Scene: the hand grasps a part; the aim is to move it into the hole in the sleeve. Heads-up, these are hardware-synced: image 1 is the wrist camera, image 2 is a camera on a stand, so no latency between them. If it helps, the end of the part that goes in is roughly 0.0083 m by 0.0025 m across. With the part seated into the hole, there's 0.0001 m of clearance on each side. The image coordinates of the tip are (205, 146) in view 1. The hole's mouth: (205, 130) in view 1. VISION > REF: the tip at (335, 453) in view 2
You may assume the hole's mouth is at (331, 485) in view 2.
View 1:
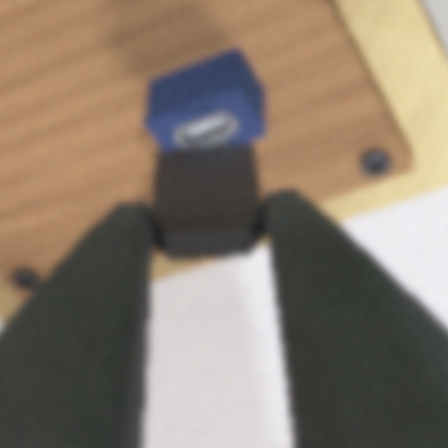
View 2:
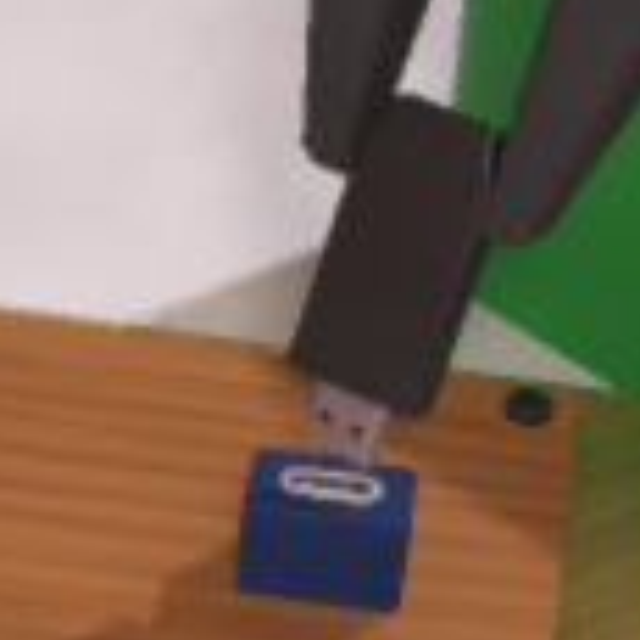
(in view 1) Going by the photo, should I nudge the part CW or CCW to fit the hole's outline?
Nudge it 22° CCW.

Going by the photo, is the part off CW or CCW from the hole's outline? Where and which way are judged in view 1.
It's off 22° CW.

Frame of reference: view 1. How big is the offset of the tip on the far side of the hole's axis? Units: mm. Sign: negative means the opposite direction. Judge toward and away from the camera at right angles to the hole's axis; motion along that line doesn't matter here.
-0.1

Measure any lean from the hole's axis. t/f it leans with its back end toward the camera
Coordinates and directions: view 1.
true

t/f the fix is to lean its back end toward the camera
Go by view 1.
false
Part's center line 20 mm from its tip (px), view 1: (207, 196)
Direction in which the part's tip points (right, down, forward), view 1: [0.05, -0.34, 0.94]
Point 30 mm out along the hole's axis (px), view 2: (358, 226)
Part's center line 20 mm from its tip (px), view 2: (399, 268)
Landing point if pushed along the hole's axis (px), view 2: (332, 485)
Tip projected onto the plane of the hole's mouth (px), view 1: (206, 130)
